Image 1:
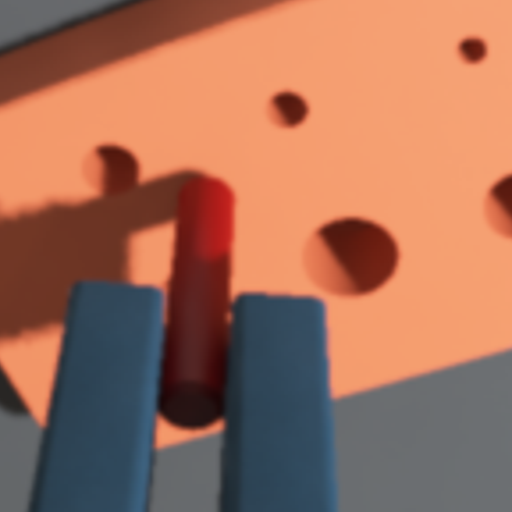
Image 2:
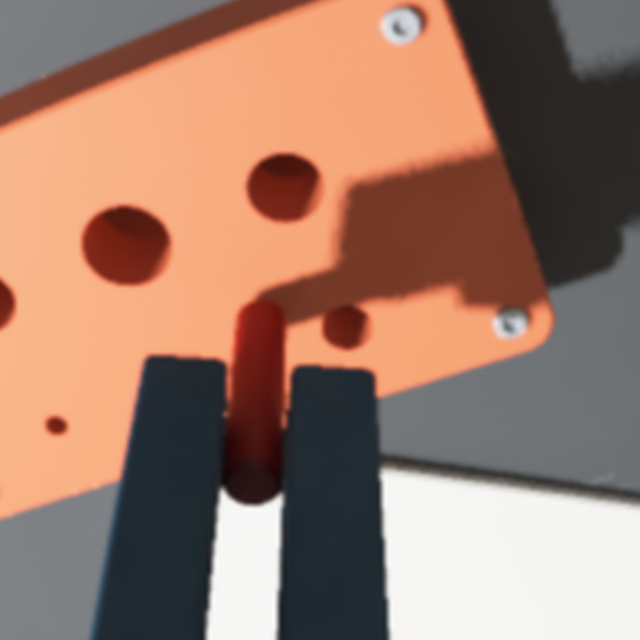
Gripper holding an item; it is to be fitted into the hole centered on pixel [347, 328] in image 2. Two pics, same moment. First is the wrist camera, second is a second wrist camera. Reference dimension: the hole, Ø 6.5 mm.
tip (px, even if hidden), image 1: (207, 195)
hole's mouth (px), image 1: (111, 169)
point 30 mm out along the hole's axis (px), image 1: (80, 340)
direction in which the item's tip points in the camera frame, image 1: [0.03, -0.68, 0.73]
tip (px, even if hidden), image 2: (261, 319)
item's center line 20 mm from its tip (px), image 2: (256, 409)
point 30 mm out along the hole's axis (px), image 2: (353, 478)
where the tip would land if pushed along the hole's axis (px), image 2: (261, 312)
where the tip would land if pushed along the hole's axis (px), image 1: (207, 187)

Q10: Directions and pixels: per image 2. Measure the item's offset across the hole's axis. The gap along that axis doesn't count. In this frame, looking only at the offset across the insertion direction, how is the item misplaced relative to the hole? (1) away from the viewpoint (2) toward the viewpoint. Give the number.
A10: 2

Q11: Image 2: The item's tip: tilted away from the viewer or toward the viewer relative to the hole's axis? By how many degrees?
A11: 2° away
